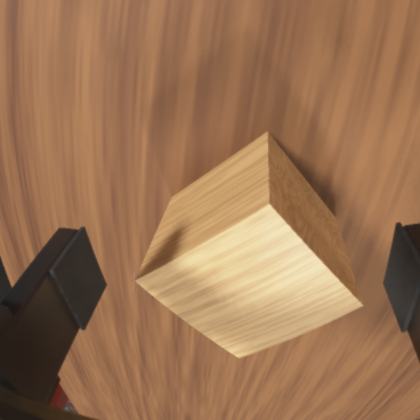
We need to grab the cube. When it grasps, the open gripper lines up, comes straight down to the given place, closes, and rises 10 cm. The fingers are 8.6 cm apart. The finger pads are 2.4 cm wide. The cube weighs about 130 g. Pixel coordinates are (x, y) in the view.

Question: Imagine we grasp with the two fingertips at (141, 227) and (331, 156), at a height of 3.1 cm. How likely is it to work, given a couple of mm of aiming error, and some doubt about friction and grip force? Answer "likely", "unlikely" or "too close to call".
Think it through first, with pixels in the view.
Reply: Way in: clear.
The fingers overlap it by 3.0 cm from their tips.
Width at the pads: 6.2 cm
Once gripped, the pads press on it about 5° from head-on.
Weight: about 130 g
Center of mass: (253, 247), 2.7 cm horizontally from the middle of where it's gripped
The pads can hold that.
Answer: likely
